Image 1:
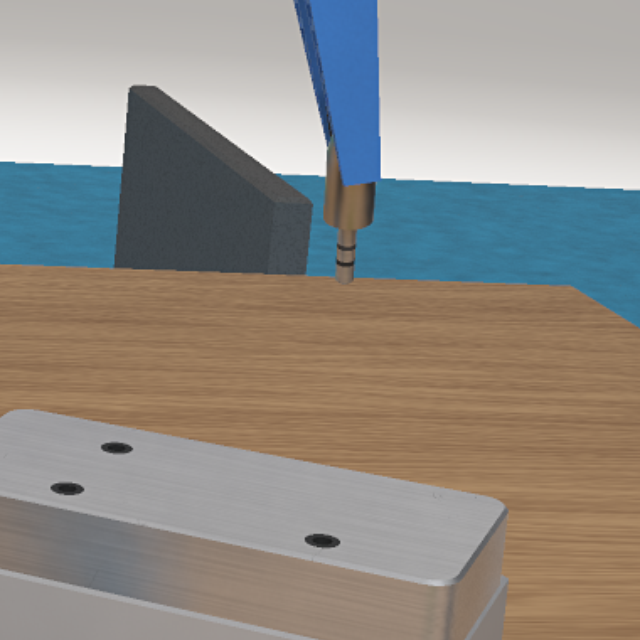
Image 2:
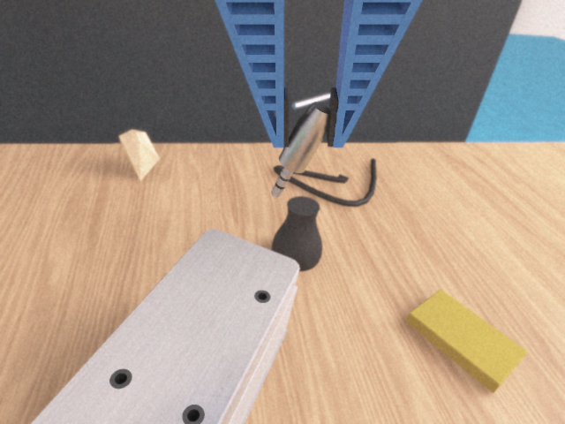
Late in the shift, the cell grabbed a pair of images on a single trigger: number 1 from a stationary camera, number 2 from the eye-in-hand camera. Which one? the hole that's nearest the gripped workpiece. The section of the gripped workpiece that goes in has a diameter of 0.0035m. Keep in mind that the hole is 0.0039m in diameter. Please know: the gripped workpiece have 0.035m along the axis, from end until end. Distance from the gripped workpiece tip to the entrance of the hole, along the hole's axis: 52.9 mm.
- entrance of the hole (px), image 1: (322, 541)
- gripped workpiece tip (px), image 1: (344, 281)
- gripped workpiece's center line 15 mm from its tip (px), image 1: (348, 213)
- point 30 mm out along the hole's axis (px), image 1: (334, 398)
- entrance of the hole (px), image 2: (262, 296)
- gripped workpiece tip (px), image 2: (274, 194)
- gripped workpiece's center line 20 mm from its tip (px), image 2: (300, 148)
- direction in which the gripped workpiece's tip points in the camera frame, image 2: [-0.40, 0.69, 0.60]
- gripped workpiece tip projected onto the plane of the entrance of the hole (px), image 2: (256, 295)
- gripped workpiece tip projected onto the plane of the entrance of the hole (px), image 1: (322, 535)
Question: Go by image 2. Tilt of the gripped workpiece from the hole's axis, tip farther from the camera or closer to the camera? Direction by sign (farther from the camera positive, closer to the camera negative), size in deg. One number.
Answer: 1
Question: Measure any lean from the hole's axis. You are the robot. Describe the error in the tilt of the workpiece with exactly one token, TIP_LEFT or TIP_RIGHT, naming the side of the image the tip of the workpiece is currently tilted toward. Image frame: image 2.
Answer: TIP_LEFT
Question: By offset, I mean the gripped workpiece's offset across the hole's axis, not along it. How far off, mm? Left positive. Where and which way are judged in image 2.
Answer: 2.7 mm
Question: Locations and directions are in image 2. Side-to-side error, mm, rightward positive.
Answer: -2.7 mm
